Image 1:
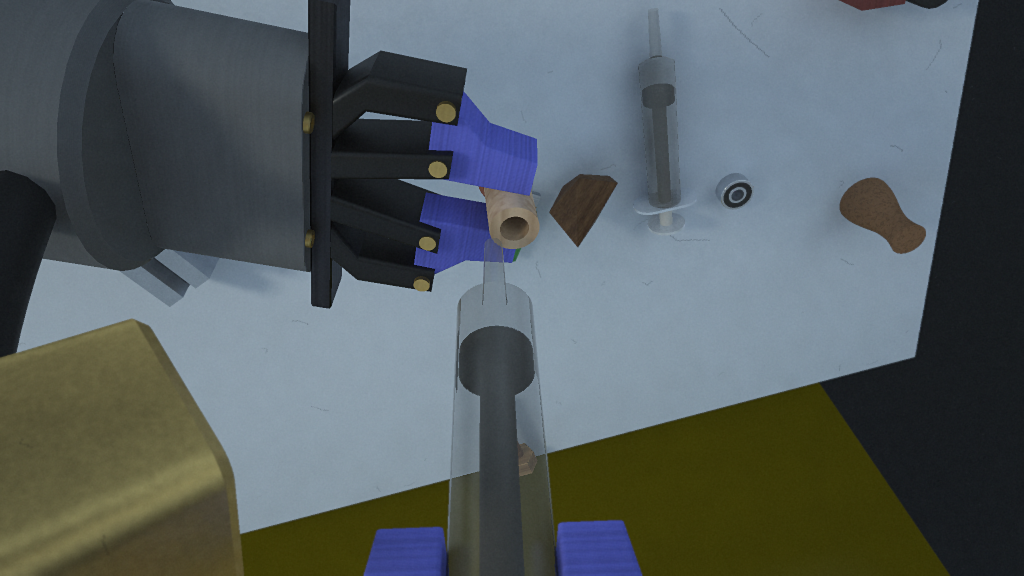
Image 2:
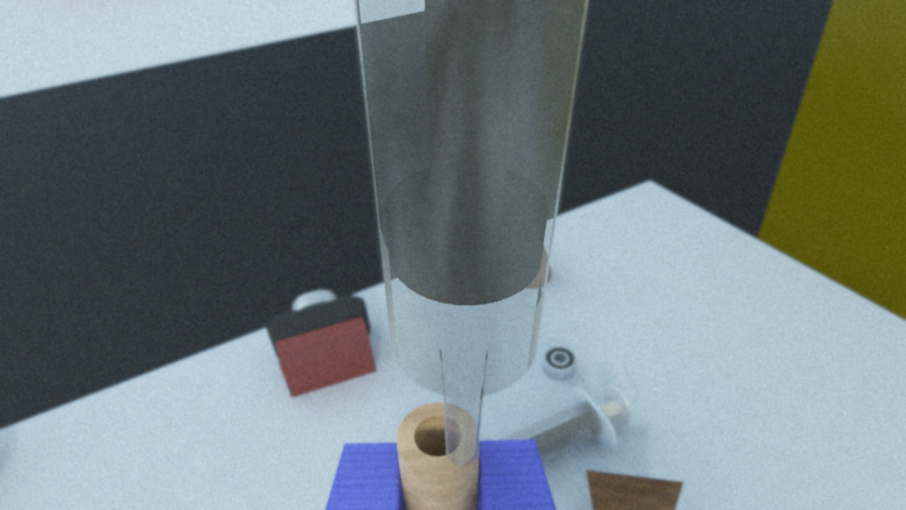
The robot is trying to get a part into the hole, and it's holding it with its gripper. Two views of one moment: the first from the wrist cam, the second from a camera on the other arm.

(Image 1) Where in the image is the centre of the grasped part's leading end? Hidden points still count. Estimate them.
(493, 245)

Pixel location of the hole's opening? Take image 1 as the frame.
(514, 228)

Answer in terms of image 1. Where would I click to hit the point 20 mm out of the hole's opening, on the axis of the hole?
(523, 278)

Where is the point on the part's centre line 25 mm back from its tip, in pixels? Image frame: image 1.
(495, 312)

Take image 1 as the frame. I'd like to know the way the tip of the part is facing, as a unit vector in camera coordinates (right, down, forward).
[-0.04, -0.65, 0.76]

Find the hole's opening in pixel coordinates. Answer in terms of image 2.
(438, 435)

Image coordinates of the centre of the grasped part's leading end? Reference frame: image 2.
(461, 451)

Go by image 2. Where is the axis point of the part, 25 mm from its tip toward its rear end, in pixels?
(464, 334)

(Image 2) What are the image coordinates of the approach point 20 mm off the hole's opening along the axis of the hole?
(434, 343)

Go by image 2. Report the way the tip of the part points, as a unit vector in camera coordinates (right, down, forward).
[0.00, 0.77, 0.64]

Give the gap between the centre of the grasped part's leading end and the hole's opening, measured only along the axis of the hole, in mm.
3

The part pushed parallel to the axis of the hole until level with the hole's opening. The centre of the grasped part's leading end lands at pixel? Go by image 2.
(461, 464)

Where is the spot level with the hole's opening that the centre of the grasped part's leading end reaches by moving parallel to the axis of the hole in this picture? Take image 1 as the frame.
(492, 237)

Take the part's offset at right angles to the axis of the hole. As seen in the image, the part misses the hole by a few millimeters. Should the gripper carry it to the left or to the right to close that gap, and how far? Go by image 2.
To the left, 4 mm

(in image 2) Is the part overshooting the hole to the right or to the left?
right

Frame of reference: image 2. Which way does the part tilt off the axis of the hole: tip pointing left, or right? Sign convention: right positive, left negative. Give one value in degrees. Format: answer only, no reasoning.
-1

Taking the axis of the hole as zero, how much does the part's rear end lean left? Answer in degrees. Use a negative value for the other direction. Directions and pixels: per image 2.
-1

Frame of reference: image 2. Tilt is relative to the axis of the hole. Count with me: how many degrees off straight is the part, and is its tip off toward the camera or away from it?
4 degrees, away from the camera.

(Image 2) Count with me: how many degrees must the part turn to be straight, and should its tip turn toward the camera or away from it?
4 degrees, toward the camera.

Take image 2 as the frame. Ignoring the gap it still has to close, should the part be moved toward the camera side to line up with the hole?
No

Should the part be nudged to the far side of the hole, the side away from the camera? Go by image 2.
Yes
